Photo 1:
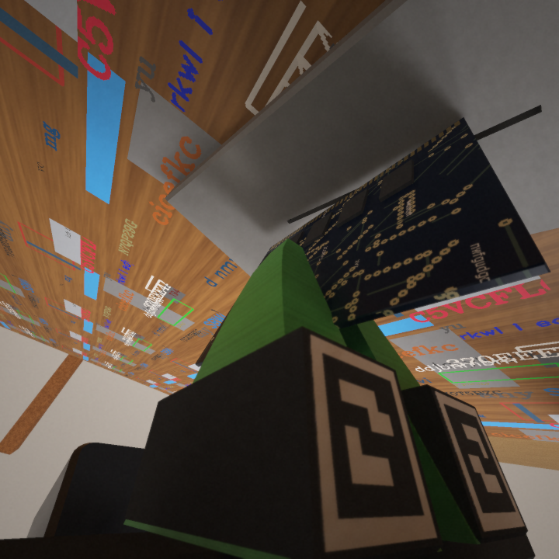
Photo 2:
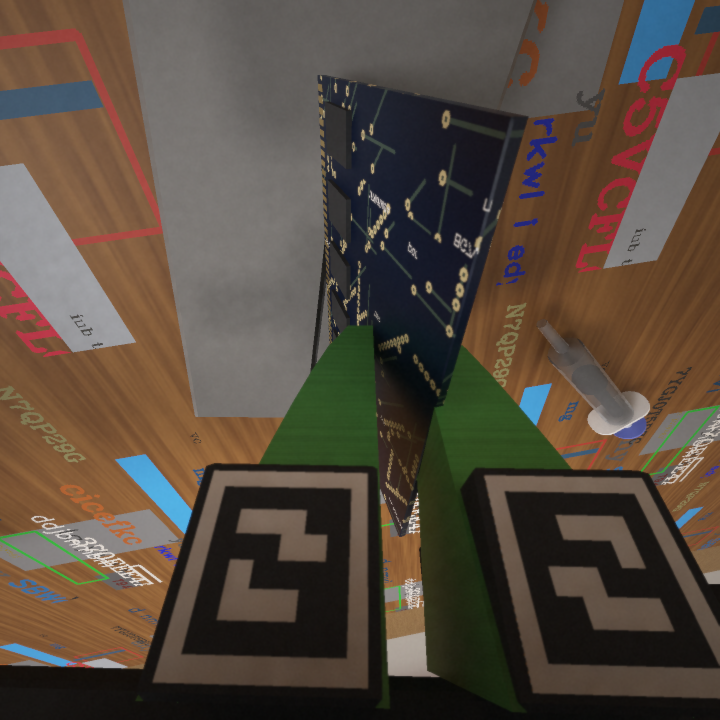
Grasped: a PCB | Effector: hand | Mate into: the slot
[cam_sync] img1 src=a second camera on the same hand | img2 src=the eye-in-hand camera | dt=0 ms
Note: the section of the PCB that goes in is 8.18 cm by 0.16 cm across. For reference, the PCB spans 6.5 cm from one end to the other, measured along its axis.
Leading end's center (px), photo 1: (341,201)
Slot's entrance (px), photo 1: (378,181)
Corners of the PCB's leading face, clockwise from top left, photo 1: (273,245), (455,122), (458,127), (275,247)
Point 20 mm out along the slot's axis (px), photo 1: (375,218)
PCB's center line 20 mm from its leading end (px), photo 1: (330,229)
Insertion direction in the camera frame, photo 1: [0.27, -0.77, 0.57]
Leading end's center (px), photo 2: (328,257)
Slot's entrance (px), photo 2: (321,295)
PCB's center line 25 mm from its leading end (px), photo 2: (354,302)
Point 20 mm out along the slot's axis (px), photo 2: (326,329)
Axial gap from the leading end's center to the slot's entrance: 2.8 mm
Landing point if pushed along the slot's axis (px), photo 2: (327,253)
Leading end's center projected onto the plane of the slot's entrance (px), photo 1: (342,197)
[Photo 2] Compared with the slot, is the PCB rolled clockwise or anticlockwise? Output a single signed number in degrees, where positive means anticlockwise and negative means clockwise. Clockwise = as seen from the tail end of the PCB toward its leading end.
9.3
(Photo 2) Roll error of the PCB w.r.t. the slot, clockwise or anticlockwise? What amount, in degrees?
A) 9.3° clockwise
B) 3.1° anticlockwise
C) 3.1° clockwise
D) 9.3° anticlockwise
D
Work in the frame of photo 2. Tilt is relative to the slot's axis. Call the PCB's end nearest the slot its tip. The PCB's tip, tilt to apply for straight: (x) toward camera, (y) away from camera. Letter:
y
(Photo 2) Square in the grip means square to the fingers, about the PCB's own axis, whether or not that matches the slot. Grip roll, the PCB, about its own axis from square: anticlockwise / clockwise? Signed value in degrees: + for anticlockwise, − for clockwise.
-1.2
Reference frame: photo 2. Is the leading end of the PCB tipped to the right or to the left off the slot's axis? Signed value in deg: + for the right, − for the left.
-9.4
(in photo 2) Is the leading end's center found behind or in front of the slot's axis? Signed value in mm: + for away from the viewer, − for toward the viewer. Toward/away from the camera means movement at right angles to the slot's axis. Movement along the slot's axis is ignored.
-13.3
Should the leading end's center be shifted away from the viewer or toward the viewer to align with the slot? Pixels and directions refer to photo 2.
Away
